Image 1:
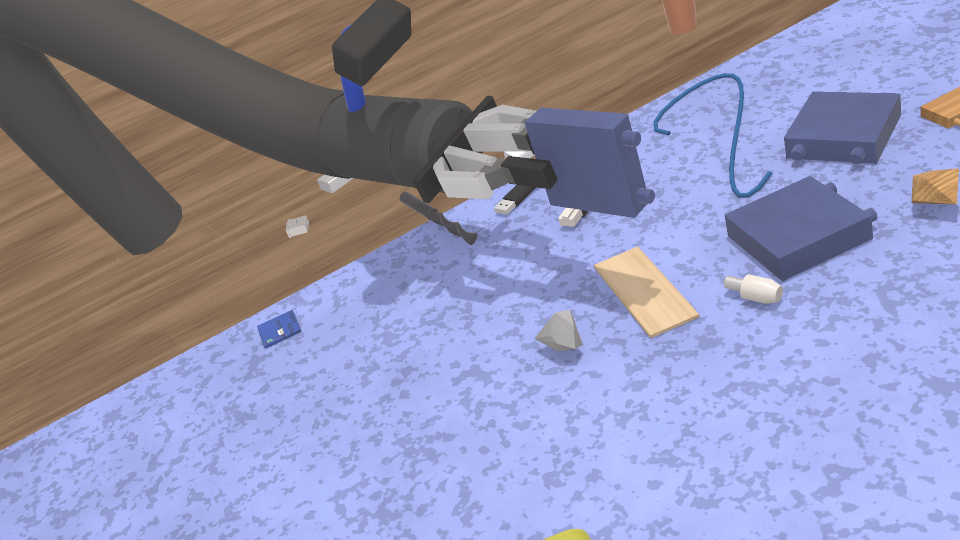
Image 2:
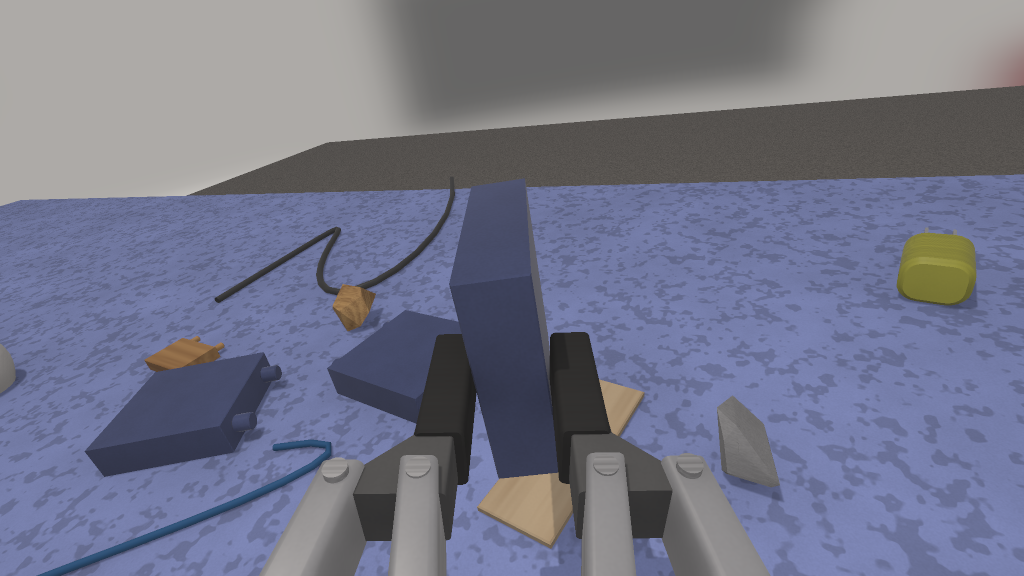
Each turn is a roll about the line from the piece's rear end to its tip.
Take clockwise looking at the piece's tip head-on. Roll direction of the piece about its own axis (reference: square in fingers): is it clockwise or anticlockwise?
clockwise

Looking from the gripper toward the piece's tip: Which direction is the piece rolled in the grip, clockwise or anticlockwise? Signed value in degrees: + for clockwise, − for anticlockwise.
-7.8

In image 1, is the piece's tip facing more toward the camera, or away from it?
toward

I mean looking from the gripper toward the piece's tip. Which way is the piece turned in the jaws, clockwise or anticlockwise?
anticlockwise

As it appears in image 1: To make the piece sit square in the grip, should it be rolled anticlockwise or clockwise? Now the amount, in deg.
anticlockwise, 7.8°
